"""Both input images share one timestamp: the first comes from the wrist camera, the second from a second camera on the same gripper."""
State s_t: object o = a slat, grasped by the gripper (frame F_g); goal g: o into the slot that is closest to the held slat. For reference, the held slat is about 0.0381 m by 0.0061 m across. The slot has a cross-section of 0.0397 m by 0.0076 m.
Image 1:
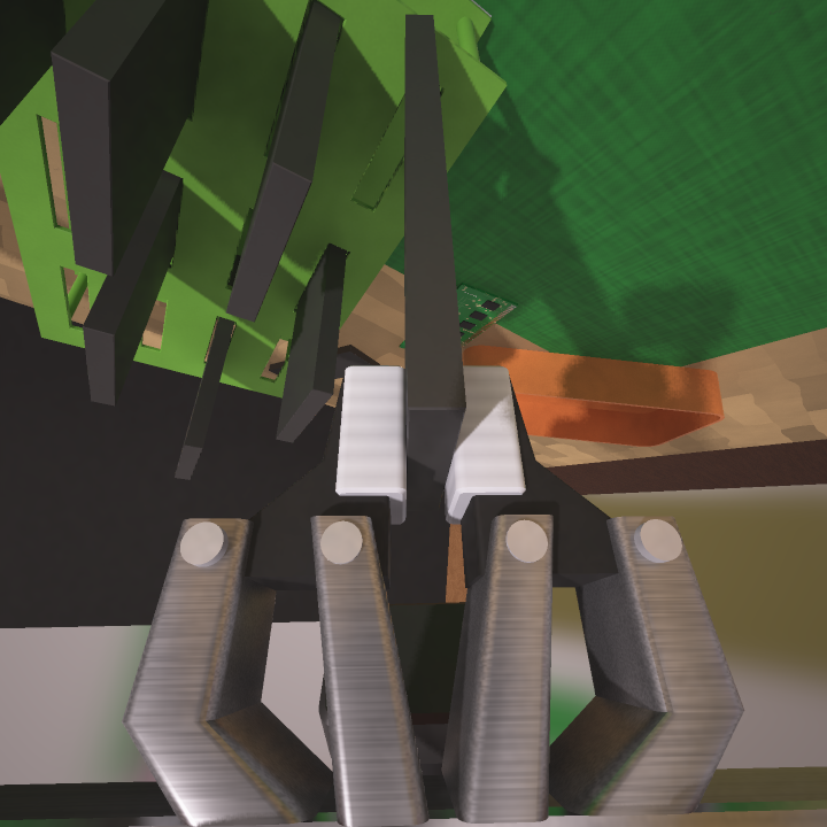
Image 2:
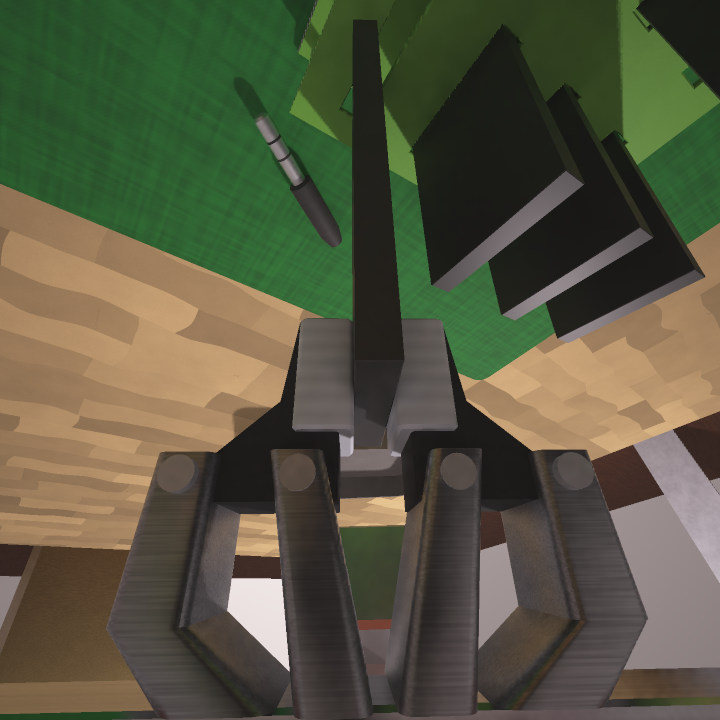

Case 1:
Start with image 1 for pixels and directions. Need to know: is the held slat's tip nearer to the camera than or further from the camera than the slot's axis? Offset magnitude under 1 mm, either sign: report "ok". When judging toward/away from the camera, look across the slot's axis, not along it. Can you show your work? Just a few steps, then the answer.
Image 1: leading end at (416, 111), slot at (392, 150)
Image 2: leading end at (362, 101), slot at (387, 50)
Let g be the gap along the axis, d the offset away from image 1's camera, and s the offset to the right in image 1
s ≈ 6.5 mm
In image 1 it looks -9.0 mm out along the axis: 0.49 g + 0.87 d - 0.04 s = -9.0
In image 2 it looks 10.4 mm out along the axis: 0.37 g - 0.91 d - 0.19 s = 10.4
Solving: g = 2.8 mm, d = -11.6 mm
Answer: nearer
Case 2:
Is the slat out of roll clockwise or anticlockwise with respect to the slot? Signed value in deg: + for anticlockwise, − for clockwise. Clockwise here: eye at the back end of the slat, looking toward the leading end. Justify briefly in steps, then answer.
Across its leading end, its midline runs from (404, 110) to (428, 111)
Matched to the slot, that would run from (406, 104) to (426, 117)
So it's rolled about 29° anticlockwise
Answer: 29
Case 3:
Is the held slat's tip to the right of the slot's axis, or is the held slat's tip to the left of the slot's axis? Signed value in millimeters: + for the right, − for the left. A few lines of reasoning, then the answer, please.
Leading end at (416, 111), slot at (392, 150)
Gap along the axis ≈ 2.7 mm
Pushed straight in, it lands at (416, 105)
Its miss has a component of 24.2 px to the right
Scale that way ≈ 3.71 px/mm
Offset = 24.2 / 3.71 = 6.5 mm
Answer: 6.5
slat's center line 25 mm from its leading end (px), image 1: (418, 169)
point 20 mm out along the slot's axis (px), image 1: (391, 195)
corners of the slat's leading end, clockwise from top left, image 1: (405, 13), (433, 14), (425, 182), (404, 181)
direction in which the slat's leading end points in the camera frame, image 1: [-0.01, -0.87, 0.49]
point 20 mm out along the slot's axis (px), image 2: (391, 88)
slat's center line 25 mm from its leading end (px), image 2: (364, 152)
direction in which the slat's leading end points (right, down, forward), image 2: [-0.01, -0.87, 0.49]
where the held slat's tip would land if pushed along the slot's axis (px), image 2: (362, 96)
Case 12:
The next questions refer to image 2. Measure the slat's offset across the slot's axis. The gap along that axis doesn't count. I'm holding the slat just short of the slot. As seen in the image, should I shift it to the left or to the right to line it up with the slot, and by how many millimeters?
To the right, 7.9 mm
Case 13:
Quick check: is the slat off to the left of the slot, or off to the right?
It's off to the left.
